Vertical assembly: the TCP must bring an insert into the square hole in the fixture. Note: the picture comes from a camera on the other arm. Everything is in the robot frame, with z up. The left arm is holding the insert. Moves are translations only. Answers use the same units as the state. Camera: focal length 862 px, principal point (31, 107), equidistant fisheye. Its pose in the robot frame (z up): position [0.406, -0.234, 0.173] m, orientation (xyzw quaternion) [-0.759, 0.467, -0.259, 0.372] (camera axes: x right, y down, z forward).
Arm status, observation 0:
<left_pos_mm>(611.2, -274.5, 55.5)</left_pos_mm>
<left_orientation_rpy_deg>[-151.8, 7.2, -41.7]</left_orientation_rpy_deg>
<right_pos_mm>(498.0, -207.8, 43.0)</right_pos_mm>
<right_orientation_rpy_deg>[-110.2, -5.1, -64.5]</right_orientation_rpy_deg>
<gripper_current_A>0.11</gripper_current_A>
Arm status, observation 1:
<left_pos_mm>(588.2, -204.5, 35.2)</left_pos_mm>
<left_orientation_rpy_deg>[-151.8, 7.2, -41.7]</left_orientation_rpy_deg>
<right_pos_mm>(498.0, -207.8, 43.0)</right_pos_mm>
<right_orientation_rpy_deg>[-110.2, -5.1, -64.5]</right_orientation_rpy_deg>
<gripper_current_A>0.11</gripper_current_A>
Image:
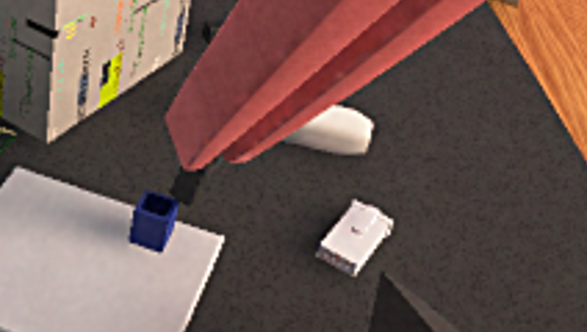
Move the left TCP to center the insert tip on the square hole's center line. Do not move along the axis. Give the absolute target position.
(582.8, -198.3, 35.2)
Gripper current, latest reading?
0.11 A
